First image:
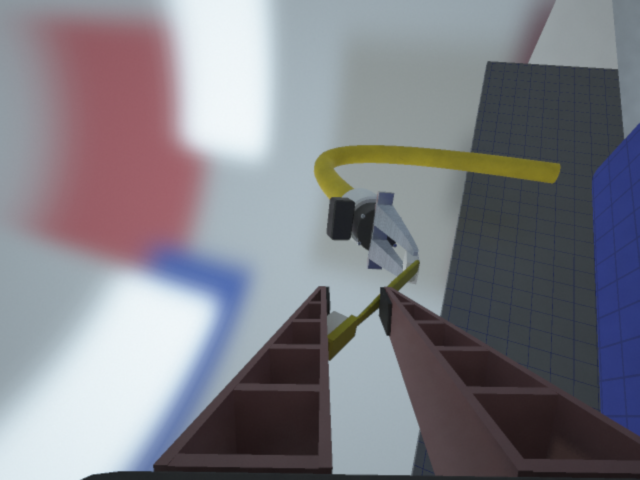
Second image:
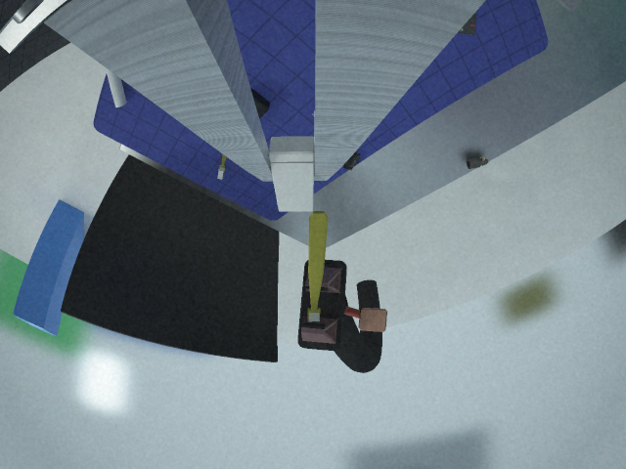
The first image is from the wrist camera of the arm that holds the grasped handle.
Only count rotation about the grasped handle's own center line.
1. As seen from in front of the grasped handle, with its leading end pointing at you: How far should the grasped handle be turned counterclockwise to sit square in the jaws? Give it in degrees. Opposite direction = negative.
-8
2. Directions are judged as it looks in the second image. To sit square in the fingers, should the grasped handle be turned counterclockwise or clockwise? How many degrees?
Clockwise, 8°
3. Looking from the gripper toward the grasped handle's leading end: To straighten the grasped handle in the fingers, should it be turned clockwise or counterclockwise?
Counterclockwise
